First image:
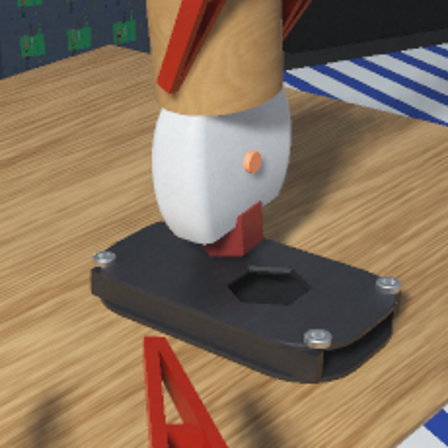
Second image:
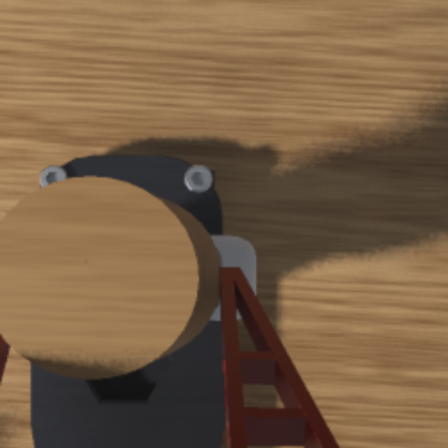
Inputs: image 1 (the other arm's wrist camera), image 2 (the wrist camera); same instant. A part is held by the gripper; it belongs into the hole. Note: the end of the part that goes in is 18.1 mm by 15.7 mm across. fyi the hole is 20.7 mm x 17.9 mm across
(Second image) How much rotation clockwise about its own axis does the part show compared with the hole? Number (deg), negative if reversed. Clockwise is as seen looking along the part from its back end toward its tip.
1
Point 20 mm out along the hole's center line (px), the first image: (271, 212)
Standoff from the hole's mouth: 2.5 mm

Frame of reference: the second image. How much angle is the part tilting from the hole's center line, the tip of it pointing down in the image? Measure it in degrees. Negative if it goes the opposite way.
1
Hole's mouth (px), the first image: (267, 285)

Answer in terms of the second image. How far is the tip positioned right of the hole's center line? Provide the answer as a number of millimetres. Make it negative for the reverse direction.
10.2
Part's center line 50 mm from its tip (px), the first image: (217, 61)
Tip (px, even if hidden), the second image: (168, 276)
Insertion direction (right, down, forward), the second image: [0.04, 0.00, 1.00]
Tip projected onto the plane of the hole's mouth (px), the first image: (229, 249)
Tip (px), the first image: (229, 241)
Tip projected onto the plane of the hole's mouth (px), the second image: (169, 276)
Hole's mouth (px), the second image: (123, 360)
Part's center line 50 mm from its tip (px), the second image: (123, 277)

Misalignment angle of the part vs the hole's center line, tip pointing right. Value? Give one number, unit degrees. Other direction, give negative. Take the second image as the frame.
6

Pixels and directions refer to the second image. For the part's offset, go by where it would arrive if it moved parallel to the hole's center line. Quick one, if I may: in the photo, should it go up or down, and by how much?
Down, 19.0 mm

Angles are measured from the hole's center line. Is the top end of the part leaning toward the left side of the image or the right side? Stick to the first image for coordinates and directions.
Left side
